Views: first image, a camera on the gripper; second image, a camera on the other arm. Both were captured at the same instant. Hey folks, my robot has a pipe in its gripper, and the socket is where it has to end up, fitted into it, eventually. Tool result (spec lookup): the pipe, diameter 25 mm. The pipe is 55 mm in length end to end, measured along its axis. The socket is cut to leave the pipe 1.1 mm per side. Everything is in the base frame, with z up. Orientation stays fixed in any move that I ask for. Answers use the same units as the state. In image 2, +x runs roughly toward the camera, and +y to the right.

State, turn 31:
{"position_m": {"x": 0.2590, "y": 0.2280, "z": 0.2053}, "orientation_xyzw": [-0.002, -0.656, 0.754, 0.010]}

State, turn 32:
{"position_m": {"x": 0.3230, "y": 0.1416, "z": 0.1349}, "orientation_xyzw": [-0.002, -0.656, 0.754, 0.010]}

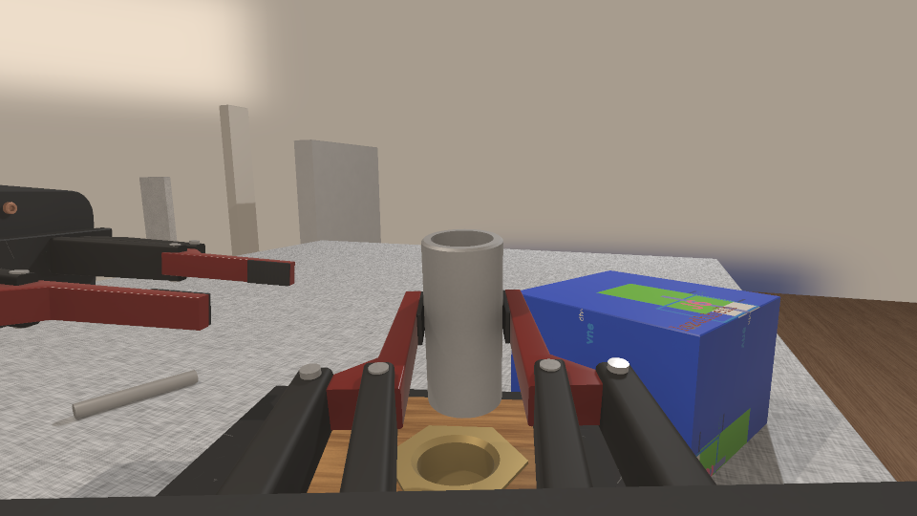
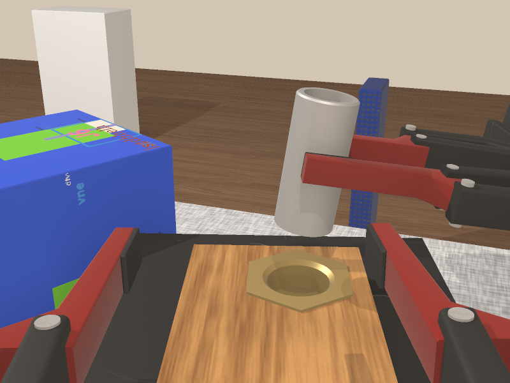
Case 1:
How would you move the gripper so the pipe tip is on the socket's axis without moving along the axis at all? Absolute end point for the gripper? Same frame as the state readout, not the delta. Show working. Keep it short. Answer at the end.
Now at {"x": 0.3230, "y": 0.1416, "z": 0.1349}
Move by {"x": 0.0034, "y": -0.0017, "z": 0.0000}
x: 0.3230 + 0.0034 = 0.3264
y: 0.1416 - 0.0017 = 0.1399
z: 0.1349 + 0.0000 = 0.1349
Answer: {"x": 0.3264, "y": 0.1399, "z": 0.1349}
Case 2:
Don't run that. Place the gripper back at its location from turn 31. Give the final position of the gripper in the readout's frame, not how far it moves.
{"x": 0.2590, "y": 0.2280, "z": 0.2053}
